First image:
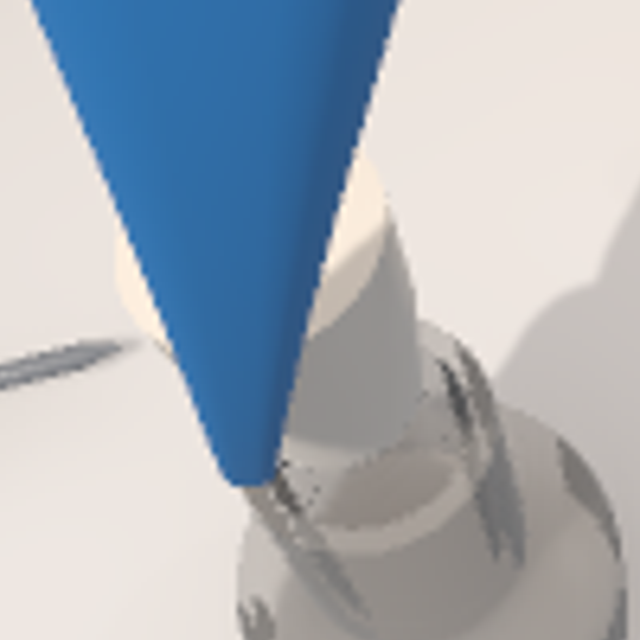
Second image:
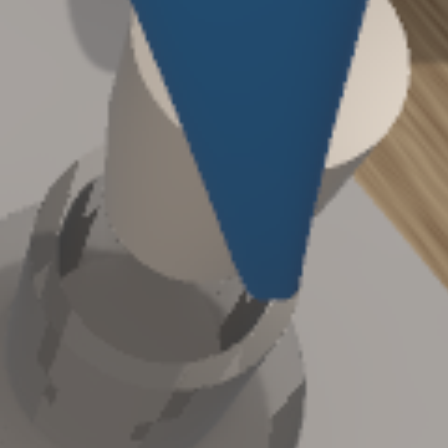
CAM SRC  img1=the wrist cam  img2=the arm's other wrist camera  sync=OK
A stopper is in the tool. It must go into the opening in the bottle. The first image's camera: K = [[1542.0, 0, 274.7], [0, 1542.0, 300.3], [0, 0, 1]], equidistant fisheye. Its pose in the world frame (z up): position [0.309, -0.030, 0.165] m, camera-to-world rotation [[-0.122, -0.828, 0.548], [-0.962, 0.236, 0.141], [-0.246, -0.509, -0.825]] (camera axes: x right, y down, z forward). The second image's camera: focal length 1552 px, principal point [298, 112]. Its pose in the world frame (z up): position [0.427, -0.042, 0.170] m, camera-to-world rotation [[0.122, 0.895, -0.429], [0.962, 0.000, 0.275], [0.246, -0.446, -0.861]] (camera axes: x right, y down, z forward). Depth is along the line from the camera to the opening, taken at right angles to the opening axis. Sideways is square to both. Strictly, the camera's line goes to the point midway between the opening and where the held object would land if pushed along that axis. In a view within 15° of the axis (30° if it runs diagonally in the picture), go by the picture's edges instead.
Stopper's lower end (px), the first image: [334, 385]
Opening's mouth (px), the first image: [362, 429]
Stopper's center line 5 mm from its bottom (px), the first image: [319, 360]
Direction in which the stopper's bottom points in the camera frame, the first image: [0.28, 0.47, 0.84]
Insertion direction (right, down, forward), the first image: [0.25, 0.51, 0.82]
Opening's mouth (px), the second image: [168, 257]
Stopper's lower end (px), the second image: [194, 197]
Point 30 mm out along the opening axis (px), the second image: [238, 110]
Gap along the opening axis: 11.1 mm
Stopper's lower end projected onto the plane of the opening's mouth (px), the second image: [172, 245]
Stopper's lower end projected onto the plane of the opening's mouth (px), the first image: [359, 440]

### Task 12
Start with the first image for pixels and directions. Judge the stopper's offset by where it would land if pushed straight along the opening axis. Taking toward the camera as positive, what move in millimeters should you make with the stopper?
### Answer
-1.0 mm

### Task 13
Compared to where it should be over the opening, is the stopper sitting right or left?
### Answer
left

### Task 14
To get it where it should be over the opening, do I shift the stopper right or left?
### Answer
right

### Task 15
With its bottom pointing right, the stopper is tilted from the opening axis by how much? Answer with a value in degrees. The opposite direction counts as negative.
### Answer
2

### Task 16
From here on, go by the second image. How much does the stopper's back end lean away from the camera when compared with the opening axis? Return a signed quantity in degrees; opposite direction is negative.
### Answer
3

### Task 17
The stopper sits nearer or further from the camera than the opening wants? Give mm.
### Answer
Further, 1.2 mm.

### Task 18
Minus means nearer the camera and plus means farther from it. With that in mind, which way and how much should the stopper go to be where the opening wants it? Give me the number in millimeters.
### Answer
-1.2 mm
